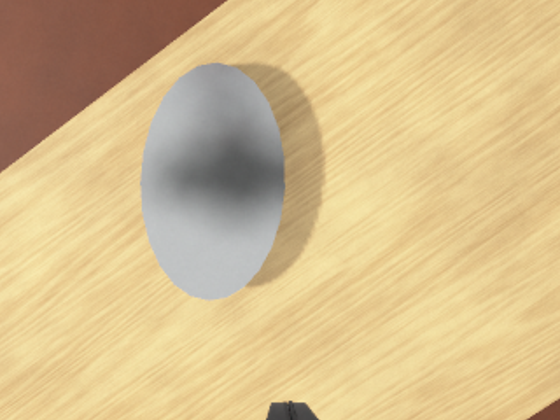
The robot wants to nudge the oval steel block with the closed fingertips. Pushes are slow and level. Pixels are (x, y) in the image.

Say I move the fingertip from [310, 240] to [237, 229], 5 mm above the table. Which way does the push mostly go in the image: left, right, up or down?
left

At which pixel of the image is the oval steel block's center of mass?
[213, 182]

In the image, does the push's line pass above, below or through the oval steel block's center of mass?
Below it

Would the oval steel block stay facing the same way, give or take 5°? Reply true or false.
false
